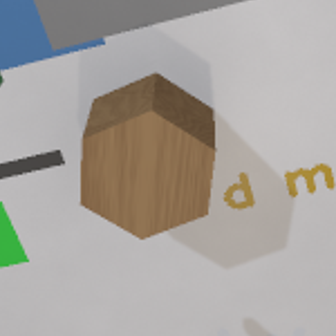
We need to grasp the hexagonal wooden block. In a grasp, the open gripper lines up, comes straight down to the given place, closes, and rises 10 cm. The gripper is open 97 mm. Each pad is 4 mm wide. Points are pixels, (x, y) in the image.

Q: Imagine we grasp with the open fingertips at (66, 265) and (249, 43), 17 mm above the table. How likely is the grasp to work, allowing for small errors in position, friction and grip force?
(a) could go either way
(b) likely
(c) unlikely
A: b
